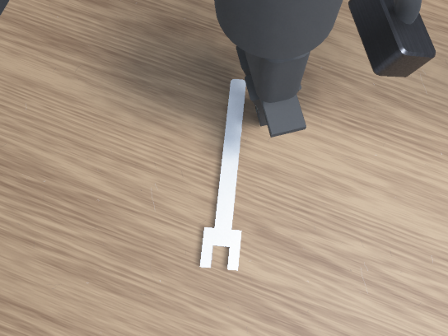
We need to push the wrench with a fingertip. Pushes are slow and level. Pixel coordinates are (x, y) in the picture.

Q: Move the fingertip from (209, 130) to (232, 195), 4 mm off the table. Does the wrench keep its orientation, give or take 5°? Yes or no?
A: Yes
